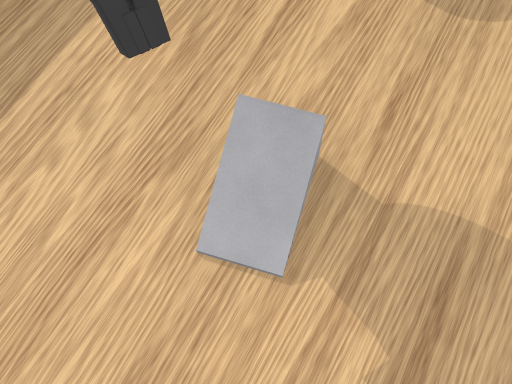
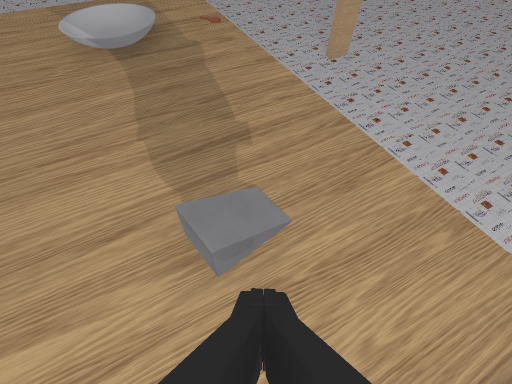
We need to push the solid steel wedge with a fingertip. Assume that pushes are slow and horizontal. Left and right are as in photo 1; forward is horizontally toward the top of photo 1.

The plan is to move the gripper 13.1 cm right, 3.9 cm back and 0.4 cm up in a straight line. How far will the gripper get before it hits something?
All the way
